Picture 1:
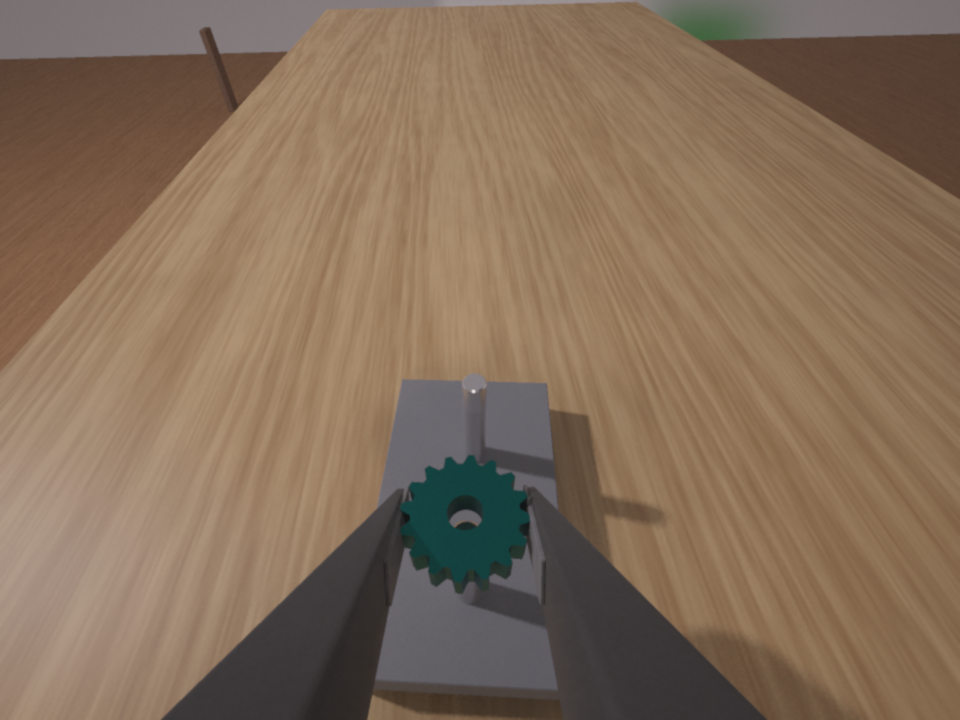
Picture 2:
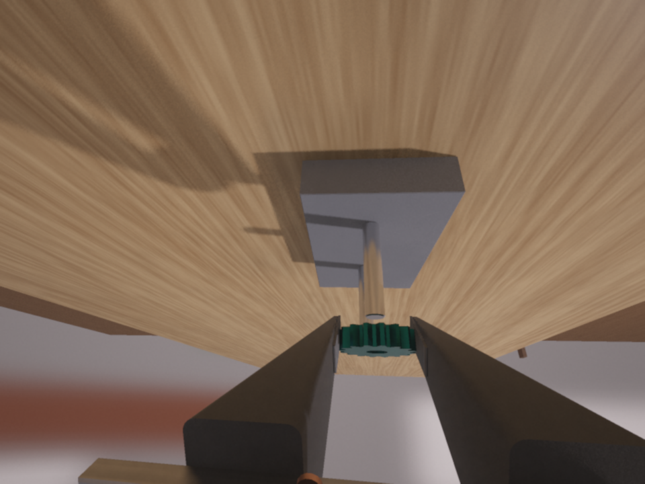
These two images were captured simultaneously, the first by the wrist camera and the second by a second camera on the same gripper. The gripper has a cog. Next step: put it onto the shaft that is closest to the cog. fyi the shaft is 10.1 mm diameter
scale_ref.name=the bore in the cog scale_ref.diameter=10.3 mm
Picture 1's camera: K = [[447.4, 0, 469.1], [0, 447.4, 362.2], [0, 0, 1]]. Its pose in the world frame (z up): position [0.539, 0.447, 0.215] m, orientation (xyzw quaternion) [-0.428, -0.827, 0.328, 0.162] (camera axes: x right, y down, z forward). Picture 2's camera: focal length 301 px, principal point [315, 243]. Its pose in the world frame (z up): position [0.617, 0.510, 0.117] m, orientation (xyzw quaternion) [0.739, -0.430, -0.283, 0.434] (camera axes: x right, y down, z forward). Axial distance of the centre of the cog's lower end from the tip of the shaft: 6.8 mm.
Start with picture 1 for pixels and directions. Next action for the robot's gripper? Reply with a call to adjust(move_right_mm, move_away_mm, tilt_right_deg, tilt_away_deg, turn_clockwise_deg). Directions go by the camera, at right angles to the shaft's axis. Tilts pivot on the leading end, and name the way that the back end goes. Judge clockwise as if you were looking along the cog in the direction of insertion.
adjust(0.0, 0.1, 0, 0, 0)
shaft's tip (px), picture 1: [466, 535]
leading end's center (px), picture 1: [465, 526]
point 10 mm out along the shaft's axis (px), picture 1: [465, 521]
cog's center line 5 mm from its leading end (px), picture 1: [465, 519]
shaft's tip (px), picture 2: [375, 317]
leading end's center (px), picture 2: [375, 331]
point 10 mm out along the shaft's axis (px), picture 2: [376, 337]
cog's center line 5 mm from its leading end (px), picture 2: [376, 341]
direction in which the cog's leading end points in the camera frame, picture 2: [0.05, -0.88, 0.46]
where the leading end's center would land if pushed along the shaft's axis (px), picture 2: [375, 317]
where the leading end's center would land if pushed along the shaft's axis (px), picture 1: [466, 535]
